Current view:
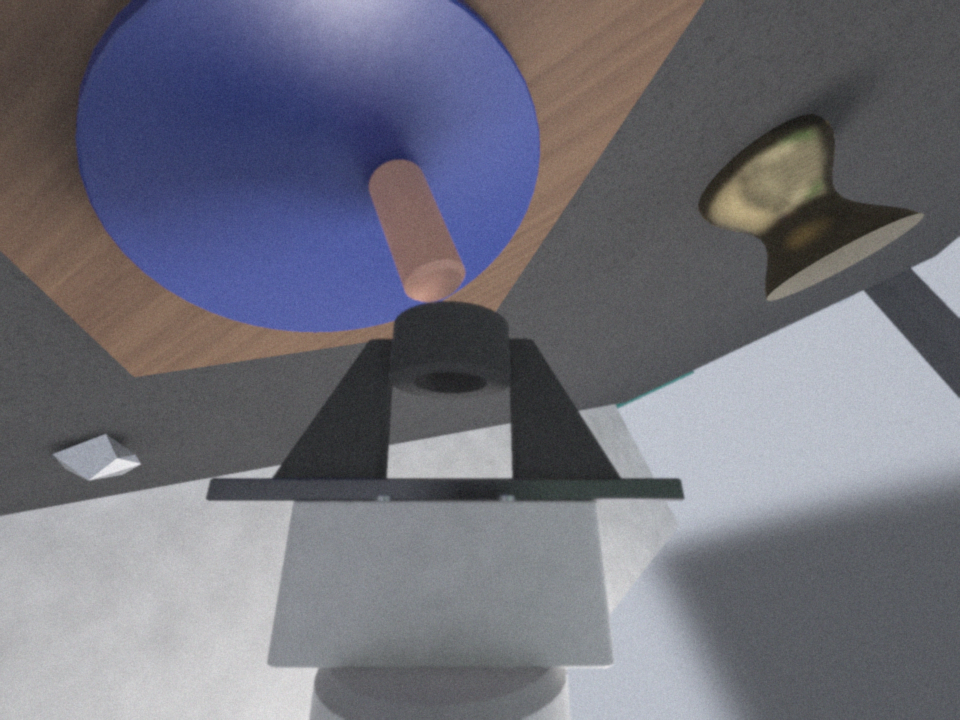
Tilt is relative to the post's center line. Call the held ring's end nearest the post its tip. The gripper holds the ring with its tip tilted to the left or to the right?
The tip is tilted to the right.
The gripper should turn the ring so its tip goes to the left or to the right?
So the tip goes to the left.
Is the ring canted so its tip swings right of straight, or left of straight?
Right
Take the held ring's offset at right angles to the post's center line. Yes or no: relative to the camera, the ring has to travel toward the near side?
Yes
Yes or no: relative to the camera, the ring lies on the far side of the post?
Yes
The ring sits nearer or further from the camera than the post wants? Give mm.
Further, 7.2 mm.
